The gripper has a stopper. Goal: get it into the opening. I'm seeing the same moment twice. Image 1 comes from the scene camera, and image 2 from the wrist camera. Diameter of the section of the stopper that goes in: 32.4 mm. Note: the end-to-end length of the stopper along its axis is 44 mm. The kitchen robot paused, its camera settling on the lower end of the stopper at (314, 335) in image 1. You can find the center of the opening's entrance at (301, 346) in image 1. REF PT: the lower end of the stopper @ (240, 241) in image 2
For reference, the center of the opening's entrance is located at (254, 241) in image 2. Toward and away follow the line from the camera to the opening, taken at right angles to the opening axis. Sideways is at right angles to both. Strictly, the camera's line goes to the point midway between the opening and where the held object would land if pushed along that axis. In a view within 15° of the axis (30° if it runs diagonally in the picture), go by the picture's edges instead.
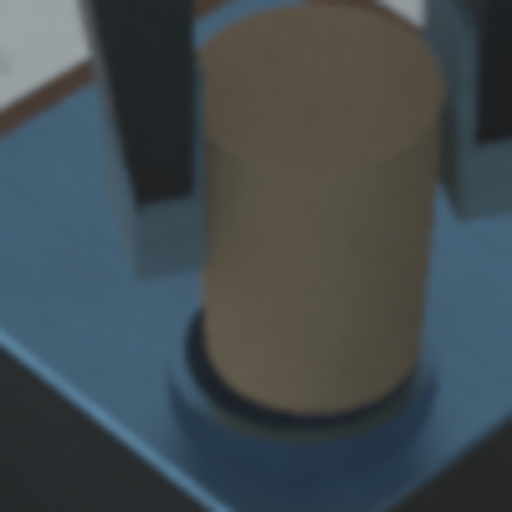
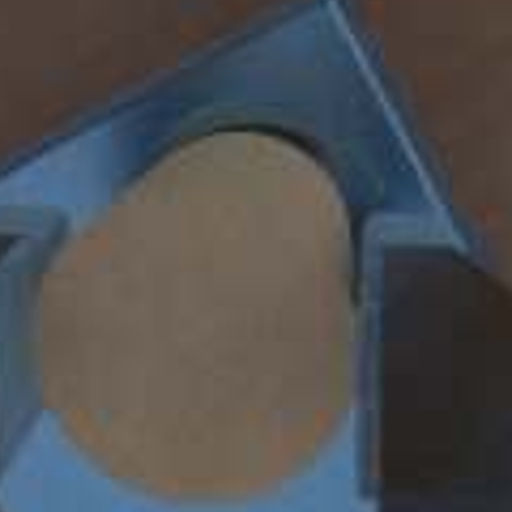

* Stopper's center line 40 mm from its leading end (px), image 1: (314, 111)
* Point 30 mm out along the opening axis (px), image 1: (301, 180)
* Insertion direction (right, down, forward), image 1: [0.00, 0.85, 0.53]
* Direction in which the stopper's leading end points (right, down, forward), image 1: [-0.01, 0.85, 0.53]
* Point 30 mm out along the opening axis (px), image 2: (228, 310)
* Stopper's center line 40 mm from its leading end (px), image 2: (198, 340)
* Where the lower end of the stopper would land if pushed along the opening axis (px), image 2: (241, 236)
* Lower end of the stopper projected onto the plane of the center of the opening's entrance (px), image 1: (314, 346)

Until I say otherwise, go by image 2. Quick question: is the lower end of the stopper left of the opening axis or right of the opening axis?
Left

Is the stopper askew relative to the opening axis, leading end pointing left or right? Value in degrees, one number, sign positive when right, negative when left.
0
